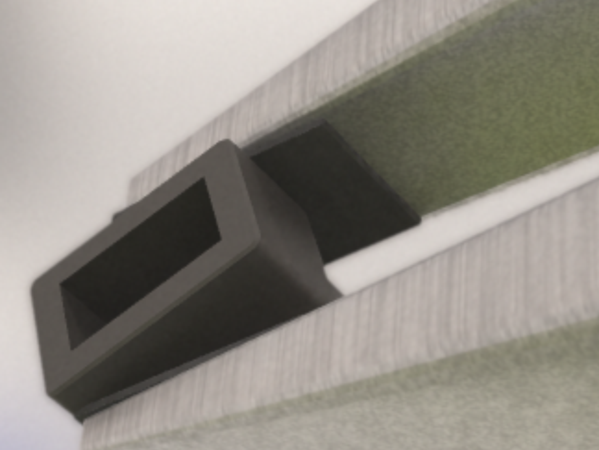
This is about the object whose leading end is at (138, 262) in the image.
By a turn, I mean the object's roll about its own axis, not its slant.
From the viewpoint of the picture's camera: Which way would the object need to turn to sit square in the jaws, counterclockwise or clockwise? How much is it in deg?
Clockwise, 19°
